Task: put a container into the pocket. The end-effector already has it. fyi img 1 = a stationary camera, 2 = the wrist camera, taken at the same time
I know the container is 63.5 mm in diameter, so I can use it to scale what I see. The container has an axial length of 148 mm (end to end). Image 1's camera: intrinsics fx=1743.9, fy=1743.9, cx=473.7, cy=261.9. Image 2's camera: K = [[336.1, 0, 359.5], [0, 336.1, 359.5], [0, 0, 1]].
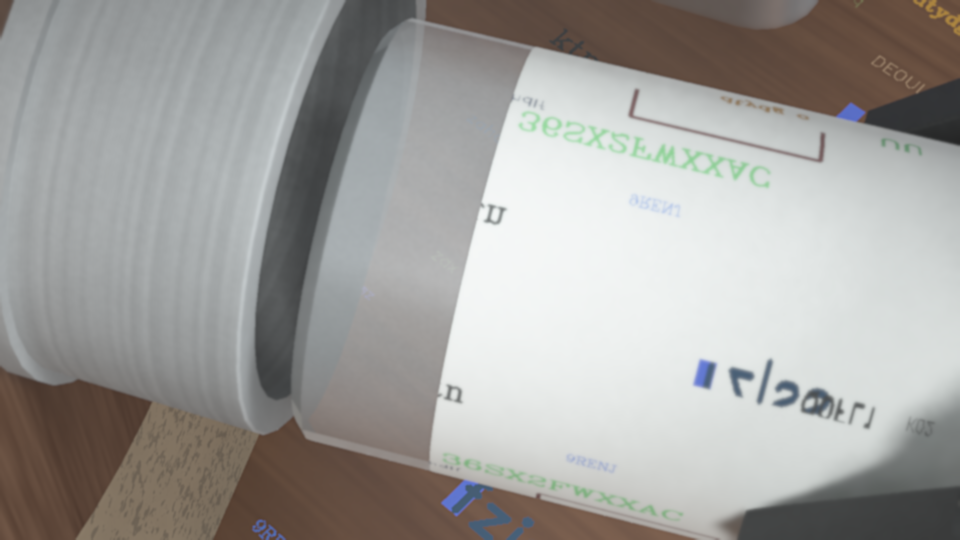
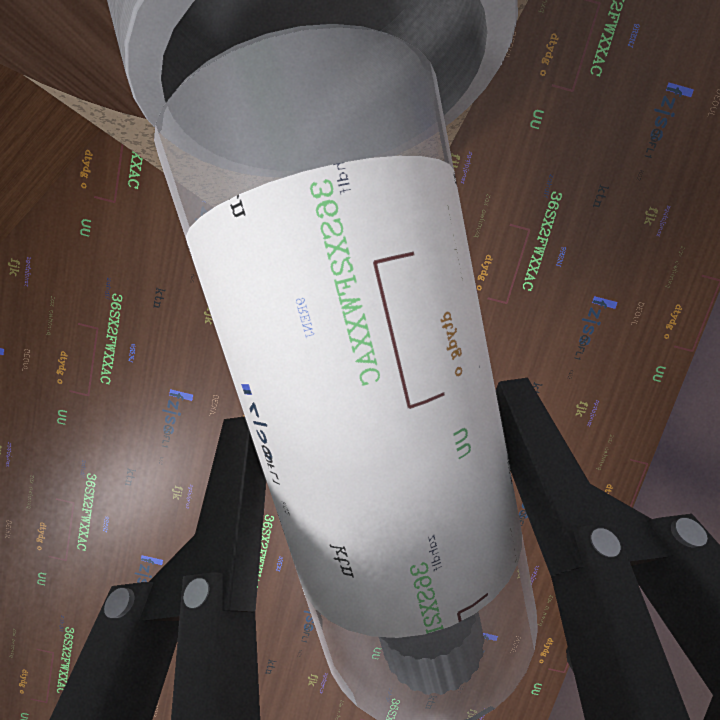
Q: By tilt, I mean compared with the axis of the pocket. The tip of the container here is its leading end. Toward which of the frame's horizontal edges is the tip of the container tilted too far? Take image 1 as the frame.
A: Toward the bottom edge
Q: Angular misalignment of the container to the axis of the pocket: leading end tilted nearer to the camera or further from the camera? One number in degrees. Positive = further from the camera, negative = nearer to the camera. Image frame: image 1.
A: -4
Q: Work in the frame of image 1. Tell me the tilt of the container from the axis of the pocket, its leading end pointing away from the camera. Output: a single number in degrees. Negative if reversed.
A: -4
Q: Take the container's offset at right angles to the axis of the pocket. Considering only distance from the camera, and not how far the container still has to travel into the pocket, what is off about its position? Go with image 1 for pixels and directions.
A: It is too close to the camera
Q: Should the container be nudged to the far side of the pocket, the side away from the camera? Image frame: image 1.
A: Yes
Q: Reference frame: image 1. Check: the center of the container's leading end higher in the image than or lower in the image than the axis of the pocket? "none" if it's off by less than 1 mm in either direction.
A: lower
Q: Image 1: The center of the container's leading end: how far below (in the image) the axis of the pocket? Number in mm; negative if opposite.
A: 7
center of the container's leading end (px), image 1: (351, 227)
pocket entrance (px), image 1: (342, 177)
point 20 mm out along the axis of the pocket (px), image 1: (468, 212)
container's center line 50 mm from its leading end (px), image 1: (682, 308)
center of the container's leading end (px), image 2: (300, 130)
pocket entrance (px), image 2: (329, 103)
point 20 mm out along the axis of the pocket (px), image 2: (345, 192)
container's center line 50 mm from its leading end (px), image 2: (353, 334)
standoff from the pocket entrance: 4 mm
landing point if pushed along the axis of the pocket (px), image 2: (296, 111)
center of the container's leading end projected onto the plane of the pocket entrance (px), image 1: (323, 219)
